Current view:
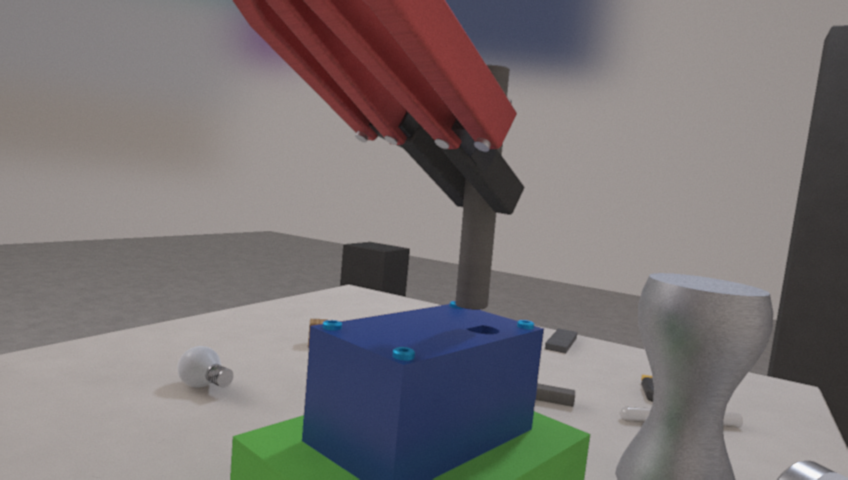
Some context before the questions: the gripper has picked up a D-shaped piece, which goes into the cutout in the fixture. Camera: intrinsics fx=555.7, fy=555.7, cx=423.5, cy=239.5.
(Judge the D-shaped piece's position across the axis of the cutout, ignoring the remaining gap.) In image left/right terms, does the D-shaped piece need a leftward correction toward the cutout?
No
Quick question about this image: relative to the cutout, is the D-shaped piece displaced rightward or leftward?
It's displaced leftward.
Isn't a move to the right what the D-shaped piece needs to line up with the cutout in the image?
Yes
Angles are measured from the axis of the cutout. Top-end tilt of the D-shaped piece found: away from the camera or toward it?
The top end is tilted 3° toward the camera.
